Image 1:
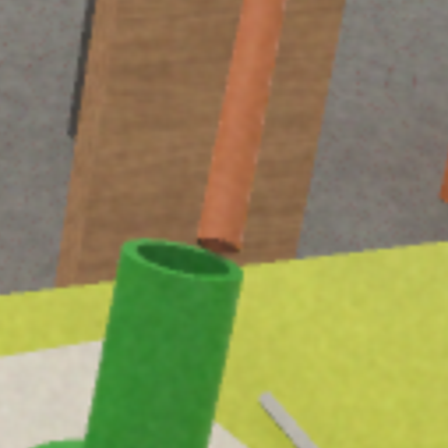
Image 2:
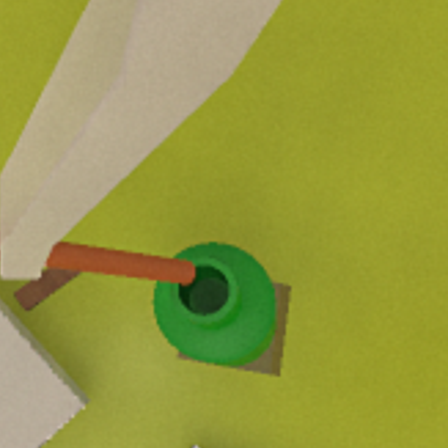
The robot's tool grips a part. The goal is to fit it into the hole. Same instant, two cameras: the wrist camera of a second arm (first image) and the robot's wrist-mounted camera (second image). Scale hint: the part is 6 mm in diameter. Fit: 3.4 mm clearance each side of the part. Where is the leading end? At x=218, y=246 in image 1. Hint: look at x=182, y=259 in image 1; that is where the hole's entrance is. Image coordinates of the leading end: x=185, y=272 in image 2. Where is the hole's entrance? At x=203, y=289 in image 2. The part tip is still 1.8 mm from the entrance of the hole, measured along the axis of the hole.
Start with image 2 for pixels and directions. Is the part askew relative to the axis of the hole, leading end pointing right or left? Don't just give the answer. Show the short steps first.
Leading end at x=185, y=272
30 mm back along its center line: x=101, y=260
If it were straight, that would be at x=172, y=256
The difference has a component of 73.8 px left
At about 4.46 px/mm, that's 73.8 / 4.46 = 16.5 mm
Its rear end leans asin(16.5 / 30) = 33° that way, so its leading end points right
Final answer: Right
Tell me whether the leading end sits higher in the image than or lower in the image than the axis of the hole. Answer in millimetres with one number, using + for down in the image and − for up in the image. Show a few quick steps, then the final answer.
Leading end at x=185, y=272, hole at x=203, y=289
Gap along the axis ≈ 1.8 mm
Pushed straight in, it lands at x=186, y=273
Its miss has a component of 17.4 px up in the image
Scale that way ≈ 3.96 px/mm
Offset = 17.4 / 3.96 = 4.4 mm
Final answer: -4.4
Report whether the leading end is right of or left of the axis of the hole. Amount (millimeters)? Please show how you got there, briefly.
Leading end at x=185, y=272, hole at x=203, y=289
Gap along the axis ≈ 1.8 mm
Pushed straight in, it lands at x=186, y=273
Its miss has a component of 16.3 px left
Scale that way ≈ 4.03 px/mm
Offset = 16.3 / 4.03 = 4.0 mm
Final answer: Left, 4.0 mm
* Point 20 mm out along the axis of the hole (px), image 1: x=211, y=116
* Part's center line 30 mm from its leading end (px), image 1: x=254, y=52
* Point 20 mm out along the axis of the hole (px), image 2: x=196, y=281
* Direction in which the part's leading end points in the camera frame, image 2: [0.76, 0.14, 0.63]
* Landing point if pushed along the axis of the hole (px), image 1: x=215, y=259
